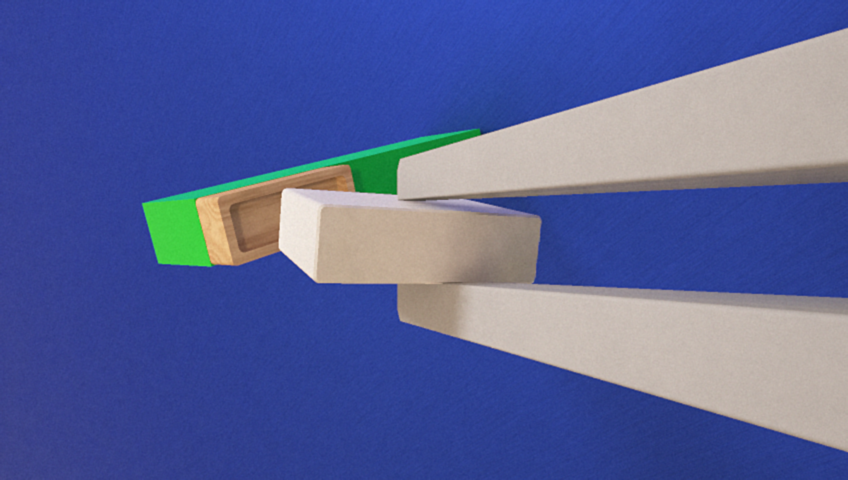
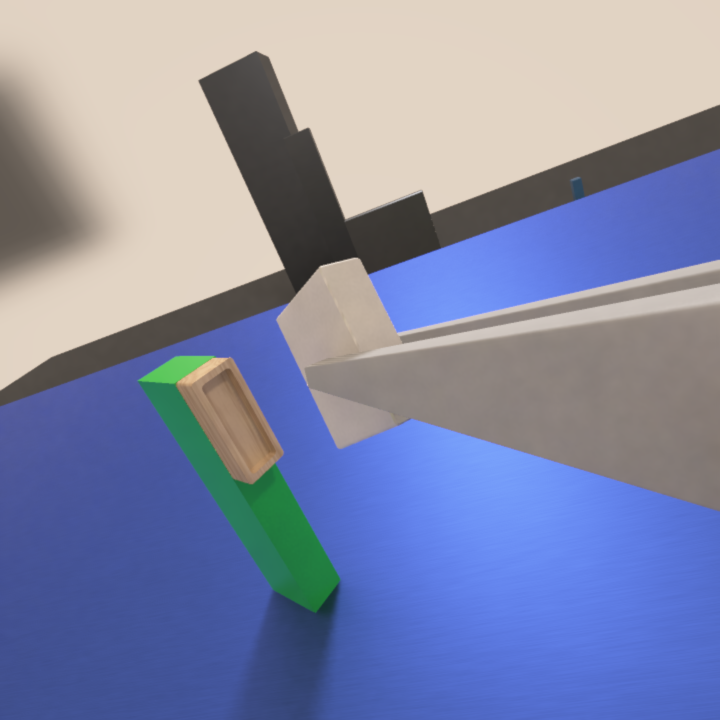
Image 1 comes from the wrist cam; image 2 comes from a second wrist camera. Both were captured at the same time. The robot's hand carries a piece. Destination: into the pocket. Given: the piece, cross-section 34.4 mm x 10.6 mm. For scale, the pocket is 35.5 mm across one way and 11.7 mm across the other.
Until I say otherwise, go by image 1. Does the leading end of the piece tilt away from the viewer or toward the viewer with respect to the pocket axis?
Away
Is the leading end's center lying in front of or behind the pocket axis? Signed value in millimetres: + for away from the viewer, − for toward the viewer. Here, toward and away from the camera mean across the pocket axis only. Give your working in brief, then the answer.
Image 1: leading end at [378, 223], pocket at [296, 211]
Image 2: leading end at [324, 376], pocket at [241, 422]
Let g be the gap along the axis, d the offset away from image 1's camera, and s the offset downward in image 1
s ≈ 3.2 mm
In image 1 it looks 14.0 mm out along the axis: 0.58 g + 0.82 d - 0.01 s = 14.0
In image 2 it looks -13.8 mm across the axis (down is positive): 0.84 d + 0.54 s = -13.8
Solving: g = 50.3 mm, d = -18.5 mm
Answer: -18.5
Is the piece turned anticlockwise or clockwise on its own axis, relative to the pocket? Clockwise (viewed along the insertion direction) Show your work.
Across its leading end, its midline runs from [375, 253] to [380, 193]
Matched to the pocket, that would run from [383, 252] to [372, 194]
So it's rolled about 15° clockwise
Answer: Clockwise
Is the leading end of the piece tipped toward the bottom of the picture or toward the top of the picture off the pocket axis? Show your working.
Leading end at [378, 223]
20 mm back along its center line: [421, 241]
If it were straight, that would be at [465, 221]
The difference has a component of 17.4 px toward the bottom of the picture
At about 6.6 px/mm, that's 17.4 / 6.6 = 2.6 mm
Its back end leans asin(2.6 / 20) = 7° that way, so its leading end points toward the top of the picture
Answer: Up
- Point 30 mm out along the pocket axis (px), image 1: [377, 207]
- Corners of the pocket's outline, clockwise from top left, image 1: [228, 205], [344, 174], [353, 216], [240, 254]
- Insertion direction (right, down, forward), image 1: [-0.72, 0.00, 0.69]
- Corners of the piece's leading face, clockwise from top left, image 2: [274, 318], [311, 307], [372, 432], [338, 450]
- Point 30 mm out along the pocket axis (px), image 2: [300, 431]
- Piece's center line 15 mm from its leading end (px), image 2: [353, 354]
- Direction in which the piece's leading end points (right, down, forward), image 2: [-0.48, 0.33, 0.81]
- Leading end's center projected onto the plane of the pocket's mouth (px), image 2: [215, 372]
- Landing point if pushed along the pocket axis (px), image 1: [229, 227]
